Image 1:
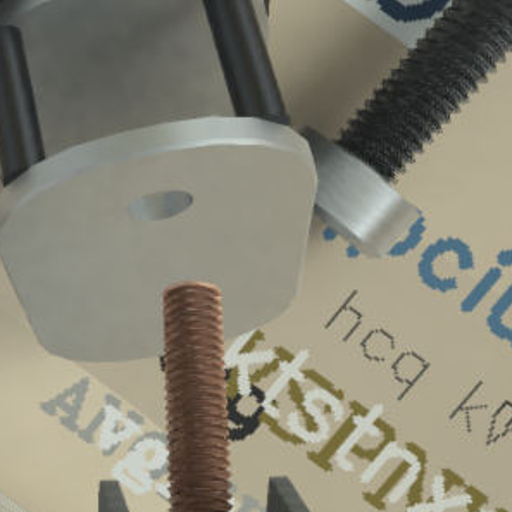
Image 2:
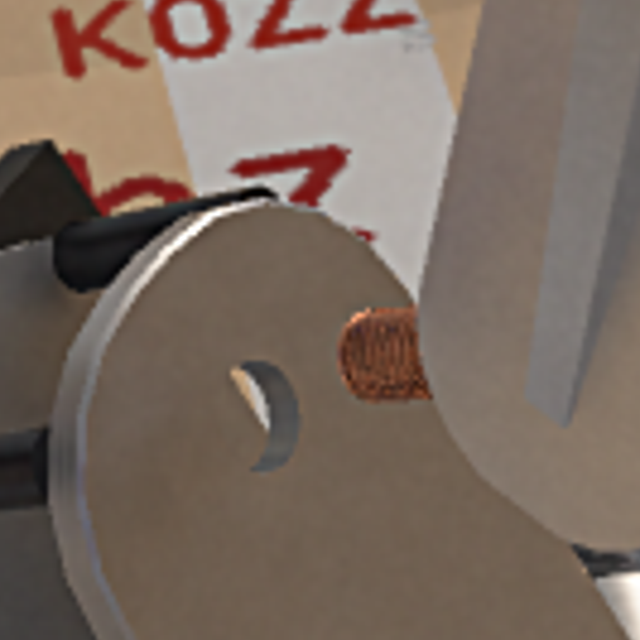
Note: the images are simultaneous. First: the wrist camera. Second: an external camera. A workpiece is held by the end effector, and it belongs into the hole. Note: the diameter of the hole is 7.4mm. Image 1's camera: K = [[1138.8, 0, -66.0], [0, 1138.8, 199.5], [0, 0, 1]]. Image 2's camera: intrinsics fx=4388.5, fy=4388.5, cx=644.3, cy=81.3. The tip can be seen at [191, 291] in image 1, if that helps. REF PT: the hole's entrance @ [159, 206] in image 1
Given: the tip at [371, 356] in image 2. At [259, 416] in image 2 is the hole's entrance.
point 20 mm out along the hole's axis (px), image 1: [201, 383]
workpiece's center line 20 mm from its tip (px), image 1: [199, 488]
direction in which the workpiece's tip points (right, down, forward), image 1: [0.07, -0.88, 0.47]
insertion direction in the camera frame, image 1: [-0.13, -0.89, 0.45]
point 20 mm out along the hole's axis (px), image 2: [486, 382]
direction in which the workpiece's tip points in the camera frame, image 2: [-0.63, 0.09, 0.77]
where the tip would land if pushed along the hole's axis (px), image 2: [247, 376]
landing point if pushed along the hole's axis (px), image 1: [167, 194]
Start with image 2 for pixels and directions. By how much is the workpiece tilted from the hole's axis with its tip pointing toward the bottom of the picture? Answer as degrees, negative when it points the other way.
-3
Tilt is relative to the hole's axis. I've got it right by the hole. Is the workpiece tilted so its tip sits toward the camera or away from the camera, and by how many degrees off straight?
Tip away from the camera, 11°
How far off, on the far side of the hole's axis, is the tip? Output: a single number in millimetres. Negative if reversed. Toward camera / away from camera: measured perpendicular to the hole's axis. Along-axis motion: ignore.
-0.6
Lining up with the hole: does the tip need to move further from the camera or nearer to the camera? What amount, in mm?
further, 0.6 mm
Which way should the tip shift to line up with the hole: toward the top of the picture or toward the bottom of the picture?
down
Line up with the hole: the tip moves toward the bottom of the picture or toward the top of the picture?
down
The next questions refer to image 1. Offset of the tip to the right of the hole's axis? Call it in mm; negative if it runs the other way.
+1.2
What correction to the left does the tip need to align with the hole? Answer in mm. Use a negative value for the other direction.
+1.2
